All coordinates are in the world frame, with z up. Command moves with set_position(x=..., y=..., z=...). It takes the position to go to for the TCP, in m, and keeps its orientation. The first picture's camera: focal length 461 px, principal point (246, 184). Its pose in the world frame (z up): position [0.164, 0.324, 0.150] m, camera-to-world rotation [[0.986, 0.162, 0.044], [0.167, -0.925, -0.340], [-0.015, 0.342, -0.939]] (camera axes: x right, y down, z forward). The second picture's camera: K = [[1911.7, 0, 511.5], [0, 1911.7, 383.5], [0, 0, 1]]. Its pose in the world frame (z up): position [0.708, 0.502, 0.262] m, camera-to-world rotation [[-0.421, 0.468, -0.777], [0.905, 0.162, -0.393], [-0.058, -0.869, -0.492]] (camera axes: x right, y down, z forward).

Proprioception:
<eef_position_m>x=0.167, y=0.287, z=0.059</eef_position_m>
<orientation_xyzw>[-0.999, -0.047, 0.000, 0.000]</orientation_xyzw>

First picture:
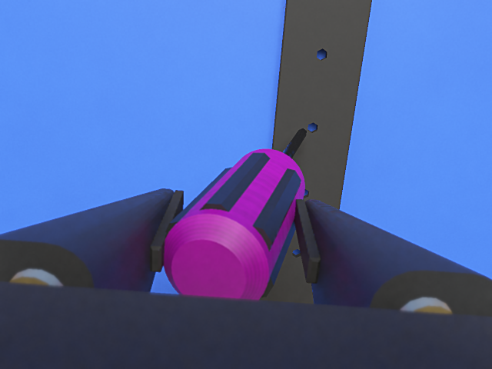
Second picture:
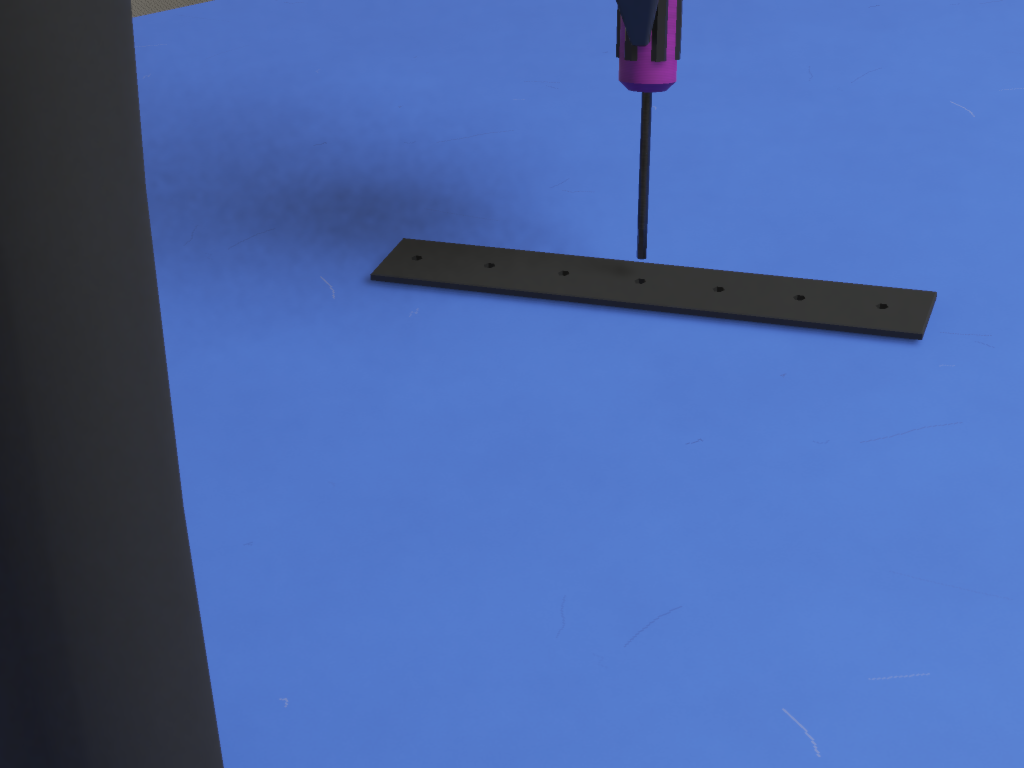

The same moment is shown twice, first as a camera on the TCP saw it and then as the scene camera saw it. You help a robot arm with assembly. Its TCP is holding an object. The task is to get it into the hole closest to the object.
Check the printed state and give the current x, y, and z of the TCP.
x=0.167, y=0.287, z=0.059
